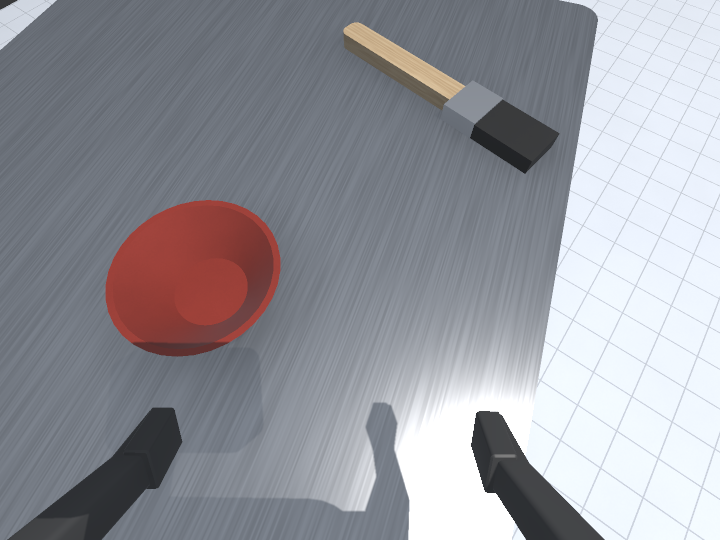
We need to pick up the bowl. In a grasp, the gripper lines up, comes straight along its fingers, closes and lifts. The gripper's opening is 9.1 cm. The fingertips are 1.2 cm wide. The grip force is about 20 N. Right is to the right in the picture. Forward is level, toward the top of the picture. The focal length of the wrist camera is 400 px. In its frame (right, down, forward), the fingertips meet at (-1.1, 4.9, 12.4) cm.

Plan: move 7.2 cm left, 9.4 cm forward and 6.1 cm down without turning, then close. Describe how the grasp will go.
It's held firmly, and lifts cleanly.

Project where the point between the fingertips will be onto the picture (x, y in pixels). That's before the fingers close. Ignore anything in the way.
(209, 253)

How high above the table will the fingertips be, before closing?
1.6 cm

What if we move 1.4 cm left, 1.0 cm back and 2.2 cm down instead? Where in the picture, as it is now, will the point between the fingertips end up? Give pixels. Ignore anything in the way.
(290, 462)

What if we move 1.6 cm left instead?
(272, 426)

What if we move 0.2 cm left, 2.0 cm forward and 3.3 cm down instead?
(329, 380)

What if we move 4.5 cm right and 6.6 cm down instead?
(435, 438)
